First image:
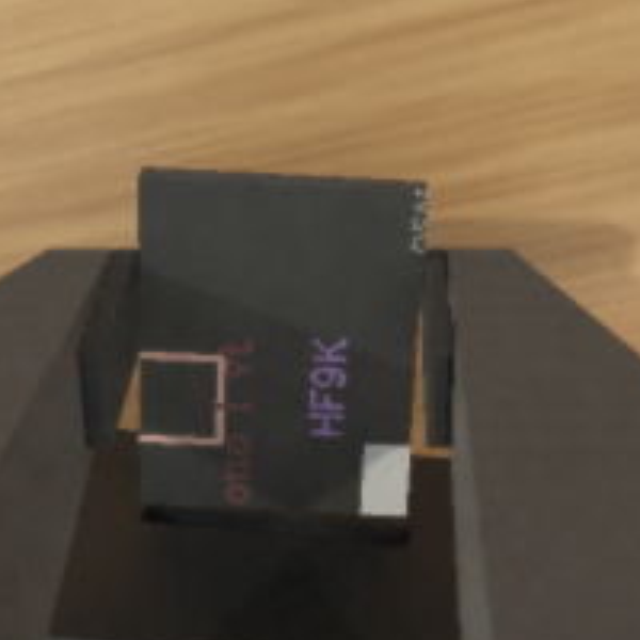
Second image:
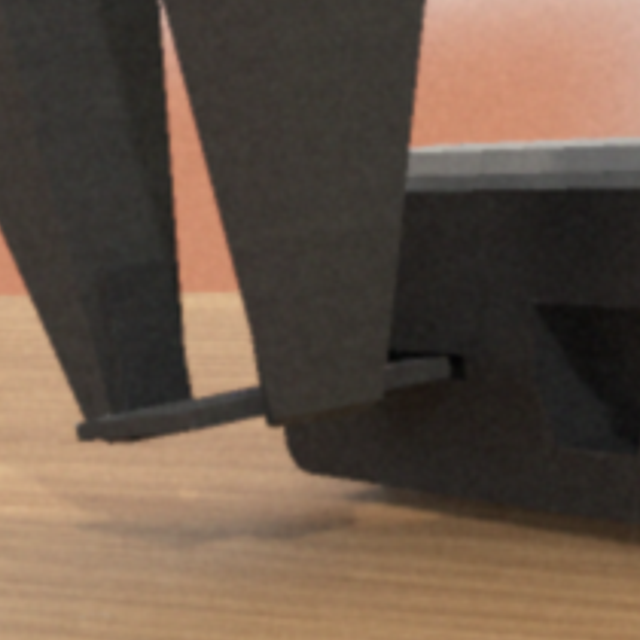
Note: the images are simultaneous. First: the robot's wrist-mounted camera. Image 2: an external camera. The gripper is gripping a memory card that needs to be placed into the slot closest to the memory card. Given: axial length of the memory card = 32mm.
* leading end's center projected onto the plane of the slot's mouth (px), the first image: (274, 518)
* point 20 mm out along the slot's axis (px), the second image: (241, 391)
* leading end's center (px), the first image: (273, 505)
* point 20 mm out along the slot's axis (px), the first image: (273, 329)
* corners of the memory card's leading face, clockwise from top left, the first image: (143, 492), (405, 505), (405, 517), (140, 505)
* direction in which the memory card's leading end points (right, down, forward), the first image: [-0.06, 0.92, 0.39]
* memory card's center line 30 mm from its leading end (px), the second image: (147, 423)
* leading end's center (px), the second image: (383, 373)
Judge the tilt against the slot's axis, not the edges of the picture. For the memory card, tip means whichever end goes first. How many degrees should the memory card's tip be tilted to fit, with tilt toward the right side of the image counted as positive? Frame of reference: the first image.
2°
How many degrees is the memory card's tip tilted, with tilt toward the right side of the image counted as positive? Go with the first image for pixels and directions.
-2°
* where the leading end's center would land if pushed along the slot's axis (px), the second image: (393, 371)
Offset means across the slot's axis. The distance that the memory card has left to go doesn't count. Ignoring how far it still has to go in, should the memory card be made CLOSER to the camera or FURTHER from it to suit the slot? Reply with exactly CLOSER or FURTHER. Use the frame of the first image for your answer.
CLOSER
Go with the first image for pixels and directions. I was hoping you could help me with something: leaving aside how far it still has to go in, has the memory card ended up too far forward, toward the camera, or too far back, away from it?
back
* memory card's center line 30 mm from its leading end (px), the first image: (283, 199)
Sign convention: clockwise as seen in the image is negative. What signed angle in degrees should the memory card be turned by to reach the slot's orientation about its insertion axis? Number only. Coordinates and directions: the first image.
-8
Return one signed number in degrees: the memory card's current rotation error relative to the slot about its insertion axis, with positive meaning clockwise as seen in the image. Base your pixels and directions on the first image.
-8
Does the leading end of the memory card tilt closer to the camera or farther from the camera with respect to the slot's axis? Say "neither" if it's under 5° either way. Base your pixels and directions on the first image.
neither
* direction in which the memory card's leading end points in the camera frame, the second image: [0.82, -0.18, 0.54]
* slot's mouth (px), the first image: (275, 525)
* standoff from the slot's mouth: 1 mm
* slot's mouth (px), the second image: (390, 361)
